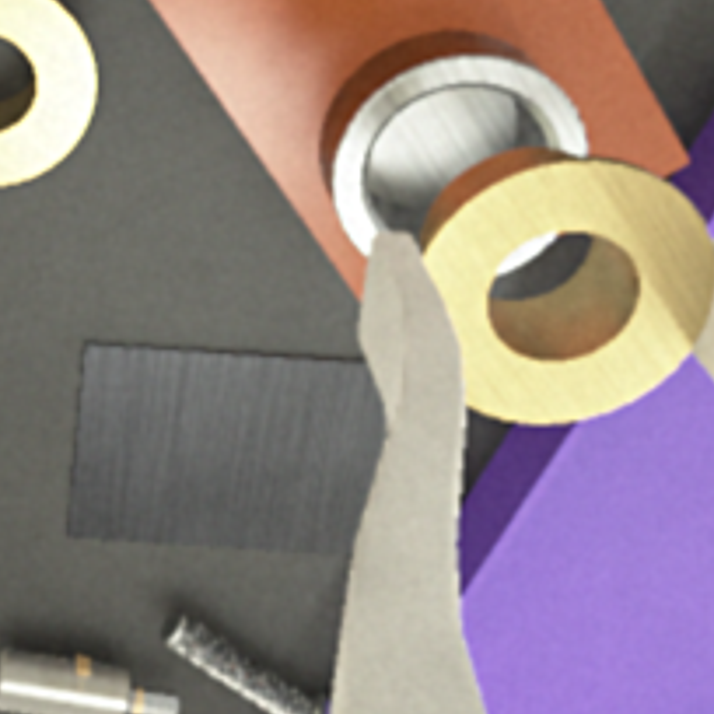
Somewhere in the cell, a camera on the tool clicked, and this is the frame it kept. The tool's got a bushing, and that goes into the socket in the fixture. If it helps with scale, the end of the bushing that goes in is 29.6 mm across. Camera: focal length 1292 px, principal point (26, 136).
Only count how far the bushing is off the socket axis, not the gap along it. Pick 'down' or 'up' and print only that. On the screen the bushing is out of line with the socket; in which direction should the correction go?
down
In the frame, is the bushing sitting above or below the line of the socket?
Above
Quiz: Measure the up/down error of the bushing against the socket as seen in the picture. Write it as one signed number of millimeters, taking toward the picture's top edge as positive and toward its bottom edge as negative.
+2 mm
